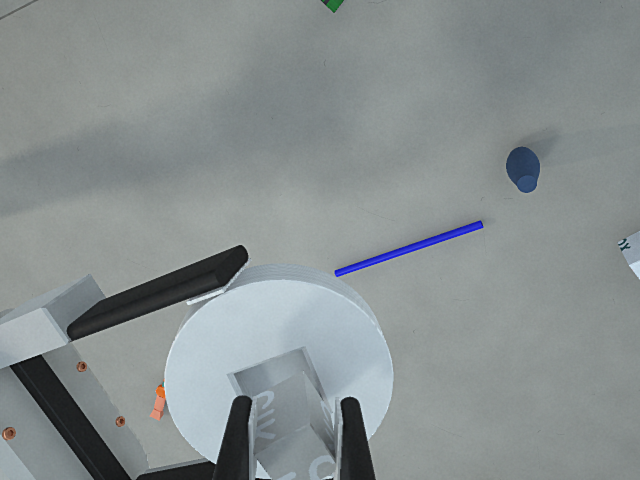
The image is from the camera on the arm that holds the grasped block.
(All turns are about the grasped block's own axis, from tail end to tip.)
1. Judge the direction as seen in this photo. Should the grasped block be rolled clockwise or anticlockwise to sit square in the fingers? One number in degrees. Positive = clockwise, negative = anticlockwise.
31
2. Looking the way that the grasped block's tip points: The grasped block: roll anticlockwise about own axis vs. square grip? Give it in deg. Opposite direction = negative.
31
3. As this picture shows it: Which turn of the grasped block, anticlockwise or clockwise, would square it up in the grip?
clockwise
